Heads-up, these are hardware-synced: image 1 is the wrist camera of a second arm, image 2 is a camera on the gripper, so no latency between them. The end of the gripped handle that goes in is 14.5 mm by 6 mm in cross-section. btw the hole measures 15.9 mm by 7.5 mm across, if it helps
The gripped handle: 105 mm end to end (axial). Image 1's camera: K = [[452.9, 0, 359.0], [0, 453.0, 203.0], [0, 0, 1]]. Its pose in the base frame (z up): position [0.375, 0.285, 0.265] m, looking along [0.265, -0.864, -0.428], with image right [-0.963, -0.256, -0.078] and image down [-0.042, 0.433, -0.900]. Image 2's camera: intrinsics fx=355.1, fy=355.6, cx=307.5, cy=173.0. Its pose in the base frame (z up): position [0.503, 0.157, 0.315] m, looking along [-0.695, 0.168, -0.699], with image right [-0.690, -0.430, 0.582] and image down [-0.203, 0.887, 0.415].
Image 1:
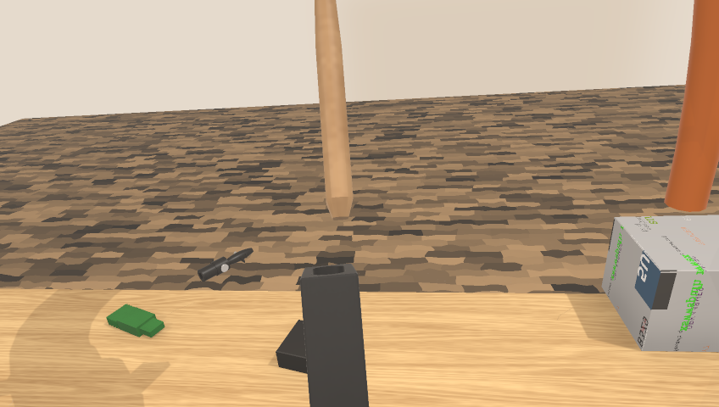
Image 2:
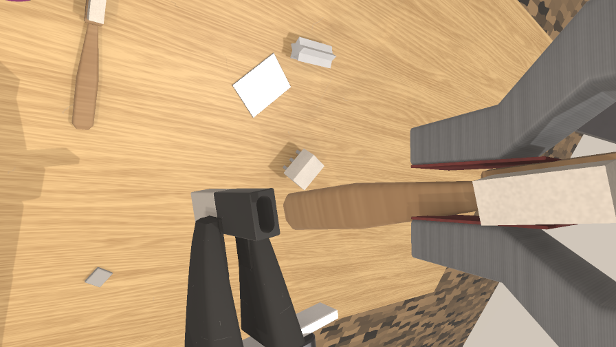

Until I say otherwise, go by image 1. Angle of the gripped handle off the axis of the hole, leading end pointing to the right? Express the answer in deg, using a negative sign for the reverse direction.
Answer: -1

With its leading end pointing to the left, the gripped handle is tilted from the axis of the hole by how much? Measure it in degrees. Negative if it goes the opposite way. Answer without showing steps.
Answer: 1

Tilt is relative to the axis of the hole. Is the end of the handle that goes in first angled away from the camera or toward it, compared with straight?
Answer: toward

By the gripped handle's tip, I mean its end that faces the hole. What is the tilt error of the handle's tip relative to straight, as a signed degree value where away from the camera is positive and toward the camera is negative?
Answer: -5°

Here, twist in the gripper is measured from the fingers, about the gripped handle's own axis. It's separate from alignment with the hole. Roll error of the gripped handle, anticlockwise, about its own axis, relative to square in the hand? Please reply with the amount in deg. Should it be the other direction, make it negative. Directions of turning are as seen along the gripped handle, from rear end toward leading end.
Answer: 10

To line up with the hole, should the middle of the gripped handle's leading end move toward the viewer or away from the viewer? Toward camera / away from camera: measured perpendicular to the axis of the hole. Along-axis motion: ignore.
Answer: Toward

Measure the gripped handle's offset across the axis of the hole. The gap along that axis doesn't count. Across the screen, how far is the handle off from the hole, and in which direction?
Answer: 4 mm to the right
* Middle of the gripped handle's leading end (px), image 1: (340, 218)
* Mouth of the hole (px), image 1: (328, 270)
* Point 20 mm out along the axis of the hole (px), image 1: (321, 182)
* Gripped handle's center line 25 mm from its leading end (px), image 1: (332, 113)
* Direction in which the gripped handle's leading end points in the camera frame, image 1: [0.08, 0.99, -0.12]
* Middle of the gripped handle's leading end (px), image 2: (288, 211)
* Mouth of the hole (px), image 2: (265, 214)
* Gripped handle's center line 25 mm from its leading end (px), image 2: (329, 208)
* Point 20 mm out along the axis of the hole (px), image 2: (293, 217)
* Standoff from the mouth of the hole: 11 mm
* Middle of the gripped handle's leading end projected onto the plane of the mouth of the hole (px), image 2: (272, 210)
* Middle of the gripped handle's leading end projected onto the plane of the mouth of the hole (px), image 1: (344, 268)
